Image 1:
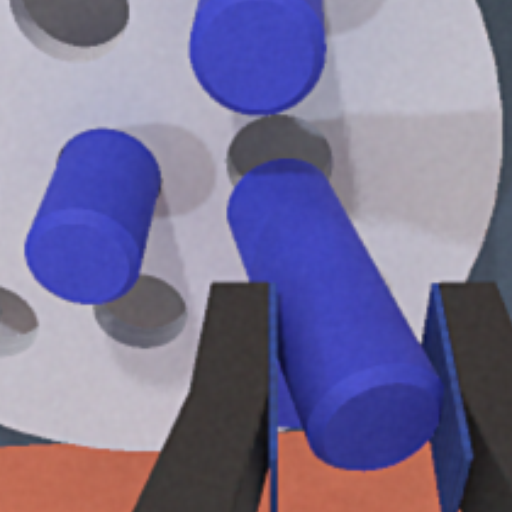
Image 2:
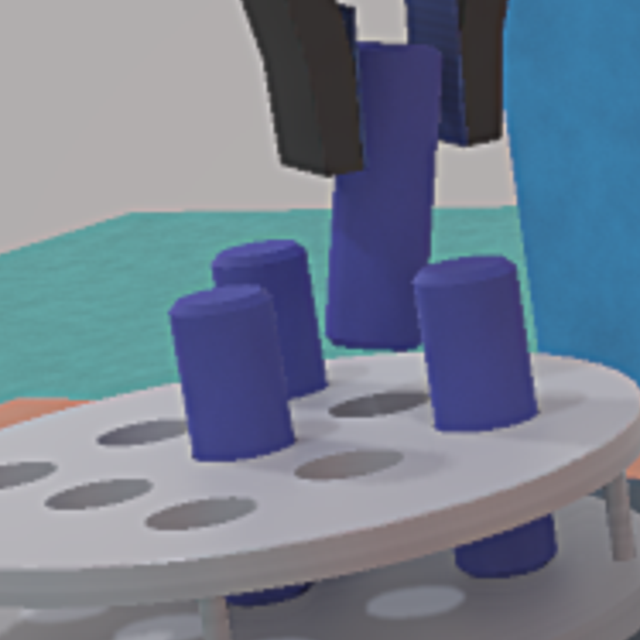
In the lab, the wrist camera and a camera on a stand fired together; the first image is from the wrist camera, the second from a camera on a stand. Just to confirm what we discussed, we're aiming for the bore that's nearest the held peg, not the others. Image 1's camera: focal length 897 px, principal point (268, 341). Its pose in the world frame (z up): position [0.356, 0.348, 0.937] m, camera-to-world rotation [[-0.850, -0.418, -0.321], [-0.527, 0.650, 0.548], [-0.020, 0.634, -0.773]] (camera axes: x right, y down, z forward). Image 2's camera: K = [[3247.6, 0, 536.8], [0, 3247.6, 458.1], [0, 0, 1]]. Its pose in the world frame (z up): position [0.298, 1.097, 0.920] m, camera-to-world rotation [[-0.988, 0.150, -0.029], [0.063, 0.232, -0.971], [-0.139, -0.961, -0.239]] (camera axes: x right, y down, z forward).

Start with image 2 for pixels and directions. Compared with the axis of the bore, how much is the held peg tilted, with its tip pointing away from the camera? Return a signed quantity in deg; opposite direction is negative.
-7
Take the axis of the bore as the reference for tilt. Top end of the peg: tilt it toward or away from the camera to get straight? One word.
toward
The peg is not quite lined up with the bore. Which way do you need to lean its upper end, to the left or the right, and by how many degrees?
To the left, 12°
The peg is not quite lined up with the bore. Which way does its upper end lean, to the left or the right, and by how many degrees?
To the right, 12°
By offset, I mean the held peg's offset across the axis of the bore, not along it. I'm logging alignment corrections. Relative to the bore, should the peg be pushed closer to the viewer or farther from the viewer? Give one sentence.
It should be pushed farther from the viewer.
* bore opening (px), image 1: (279, 164)
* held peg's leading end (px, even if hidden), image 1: (278, 202)
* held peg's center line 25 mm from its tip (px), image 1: (311, 274)
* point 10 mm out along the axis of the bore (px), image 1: (278, 188)
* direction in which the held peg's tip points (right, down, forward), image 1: [-0.22, -0.62, 0.75]
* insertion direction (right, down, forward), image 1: [0.02, -0.63, 0.77]
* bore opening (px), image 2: (379, 404)
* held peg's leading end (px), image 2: (374, 347)
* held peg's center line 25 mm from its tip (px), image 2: (381, 229)
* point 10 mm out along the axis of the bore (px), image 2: (372, 358)
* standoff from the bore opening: 13 mm
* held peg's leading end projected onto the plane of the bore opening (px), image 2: (383, 405)
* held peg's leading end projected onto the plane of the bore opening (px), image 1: (278, 171)
